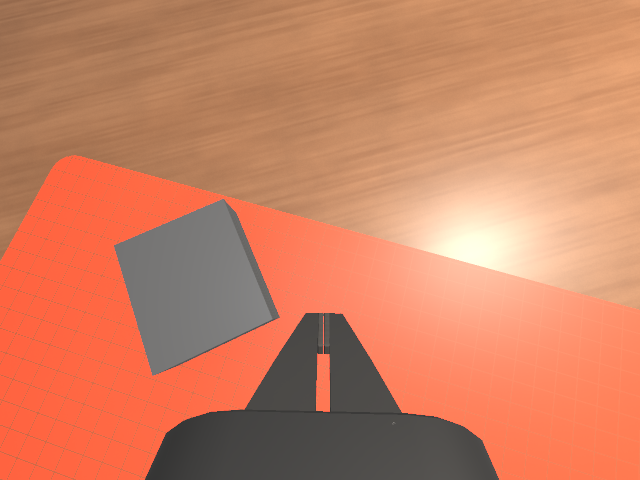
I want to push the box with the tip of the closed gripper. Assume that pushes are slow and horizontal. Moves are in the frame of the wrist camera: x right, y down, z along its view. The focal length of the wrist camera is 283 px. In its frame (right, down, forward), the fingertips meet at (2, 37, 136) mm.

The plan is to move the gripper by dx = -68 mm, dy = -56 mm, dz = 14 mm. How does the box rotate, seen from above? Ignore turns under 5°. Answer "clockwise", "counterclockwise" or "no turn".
counterclockwise

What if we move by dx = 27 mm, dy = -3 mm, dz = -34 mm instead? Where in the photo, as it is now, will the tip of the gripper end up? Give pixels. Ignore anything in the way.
(401, 335)

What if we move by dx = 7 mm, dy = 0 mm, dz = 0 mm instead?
(339, 316)

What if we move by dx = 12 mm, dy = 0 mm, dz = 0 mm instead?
(348, 316)
